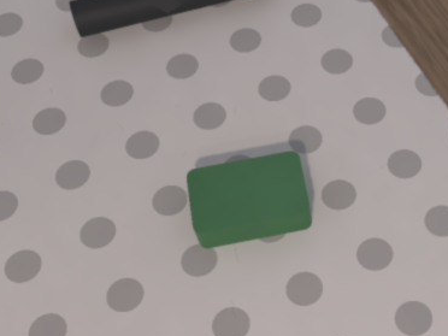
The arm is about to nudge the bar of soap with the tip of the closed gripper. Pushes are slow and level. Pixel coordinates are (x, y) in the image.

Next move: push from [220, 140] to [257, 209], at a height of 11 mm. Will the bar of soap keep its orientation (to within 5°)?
Yes
